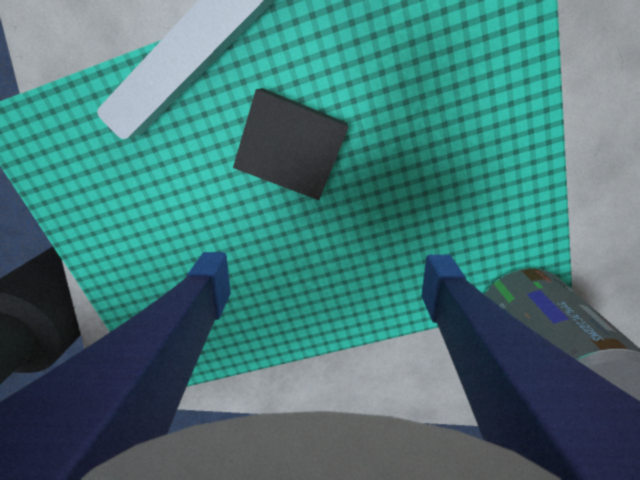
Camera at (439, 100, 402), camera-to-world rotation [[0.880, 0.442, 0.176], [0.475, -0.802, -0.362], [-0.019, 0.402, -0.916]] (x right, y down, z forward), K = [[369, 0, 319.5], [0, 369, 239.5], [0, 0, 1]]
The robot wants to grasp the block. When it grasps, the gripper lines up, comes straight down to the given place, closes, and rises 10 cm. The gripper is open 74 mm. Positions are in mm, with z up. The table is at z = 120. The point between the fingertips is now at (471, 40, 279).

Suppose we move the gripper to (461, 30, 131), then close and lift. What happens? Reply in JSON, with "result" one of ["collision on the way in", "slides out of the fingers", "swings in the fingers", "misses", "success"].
{"result": "slides out of the fingers"}

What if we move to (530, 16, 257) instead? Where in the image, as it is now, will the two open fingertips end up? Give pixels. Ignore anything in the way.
(331, 341) and (484, 343)

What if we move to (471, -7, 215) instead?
(225, 282) and (351, 283)

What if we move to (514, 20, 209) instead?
(311, 273) and (436, 274)

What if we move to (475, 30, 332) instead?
(176, 405) and (460, 410)
